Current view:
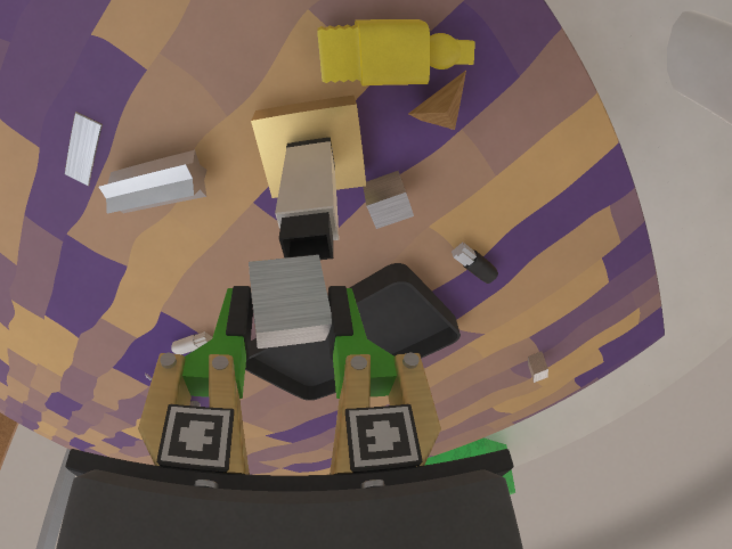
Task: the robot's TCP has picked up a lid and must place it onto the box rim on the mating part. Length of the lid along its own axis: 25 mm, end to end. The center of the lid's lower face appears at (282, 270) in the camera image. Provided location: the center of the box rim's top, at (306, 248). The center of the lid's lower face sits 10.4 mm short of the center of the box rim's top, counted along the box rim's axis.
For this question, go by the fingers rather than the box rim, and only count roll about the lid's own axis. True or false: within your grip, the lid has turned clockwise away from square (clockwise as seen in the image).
True
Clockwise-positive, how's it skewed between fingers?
+3°
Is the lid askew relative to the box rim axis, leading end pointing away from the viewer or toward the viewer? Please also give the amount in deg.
18° toward
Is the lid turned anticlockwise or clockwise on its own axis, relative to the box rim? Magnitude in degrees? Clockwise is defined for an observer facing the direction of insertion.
14° clockwise
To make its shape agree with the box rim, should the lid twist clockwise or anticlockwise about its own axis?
Anticlockwise
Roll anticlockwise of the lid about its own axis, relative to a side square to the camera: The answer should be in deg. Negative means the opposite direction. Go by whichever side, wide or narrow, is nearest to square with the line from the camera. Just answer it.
-6
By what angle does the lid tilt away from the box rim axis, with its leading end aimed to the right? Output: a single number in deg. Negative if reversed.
-13
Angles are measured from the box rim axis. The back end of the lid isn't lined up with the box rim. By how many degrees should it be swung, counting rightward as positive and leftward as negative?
-13°
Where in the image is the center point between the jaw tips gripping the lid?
(289, 300)
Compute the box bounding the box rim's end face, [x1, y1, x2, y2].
[278, 232, 333, 263]
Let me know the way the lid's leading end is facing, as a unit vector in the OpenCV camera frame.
[-0.14, -0.82, 0.55]
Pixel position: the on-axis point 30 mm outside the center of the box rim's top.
(303, 311)
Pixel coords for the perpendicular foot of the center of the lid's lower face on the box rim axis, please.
(305, 268)
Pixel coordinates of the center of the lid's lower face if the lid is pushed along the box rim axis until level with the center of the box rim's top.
(285, 250)
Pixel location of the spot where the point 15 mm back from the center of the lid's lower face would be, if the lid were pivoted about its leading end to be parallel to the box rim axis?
(278, 302)
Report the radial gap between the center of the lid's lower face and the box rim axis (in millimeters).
8.3
